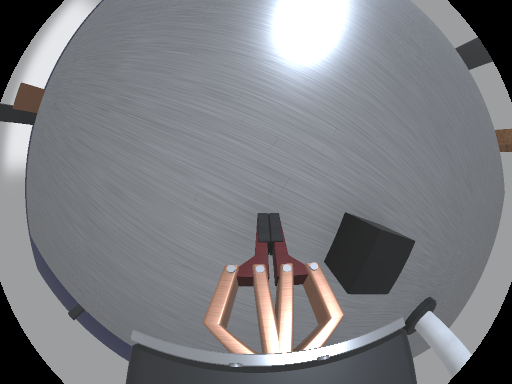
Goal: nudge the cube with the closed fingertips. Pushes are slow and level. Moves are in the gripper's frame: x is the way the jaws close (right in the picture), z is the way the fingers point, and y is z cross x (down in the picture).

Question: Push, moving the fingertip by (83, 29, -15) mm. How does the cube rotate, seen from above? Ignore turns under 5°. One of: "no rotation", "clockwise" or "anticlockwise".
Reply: anticlockwise
